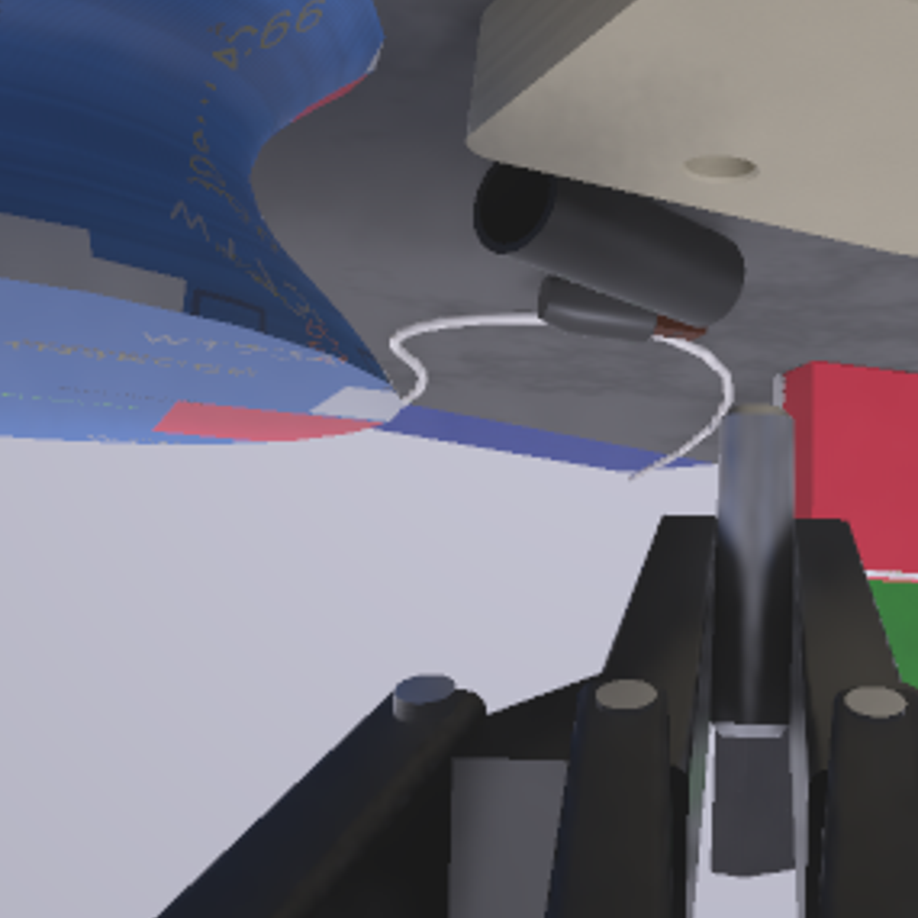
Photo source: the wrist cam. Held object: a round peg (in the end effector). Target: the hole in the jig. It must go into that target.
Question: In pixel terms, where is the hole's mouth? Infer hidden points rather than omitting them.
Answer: (719, 170)
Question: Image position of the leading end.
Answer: (757, 408)
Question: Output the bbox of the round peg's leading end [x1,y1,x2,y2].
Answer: [731, 404, 784, 413]
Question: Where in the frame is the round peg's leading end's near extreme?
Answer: (758, 404)
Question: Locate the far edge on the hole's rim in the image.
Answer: (719, 182)
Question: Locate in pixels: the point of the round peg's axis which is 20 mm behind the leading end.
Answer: (753, 594)
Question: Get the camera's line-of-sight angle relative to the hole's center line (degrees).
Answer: 70
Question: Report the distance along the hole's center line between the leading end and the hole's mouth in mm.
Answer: 29.5 mm
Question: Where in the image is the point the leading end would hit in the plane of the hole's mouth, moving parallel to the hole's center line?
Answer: (763, 170)
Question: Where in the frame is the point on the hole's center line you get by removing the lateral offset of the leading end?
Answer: (710, 408)
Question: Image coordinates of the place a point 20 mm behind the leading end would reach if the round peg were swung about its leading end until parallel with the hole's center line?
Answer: (753, 594)
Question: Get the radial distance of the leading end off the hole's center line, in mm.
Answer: 5.5
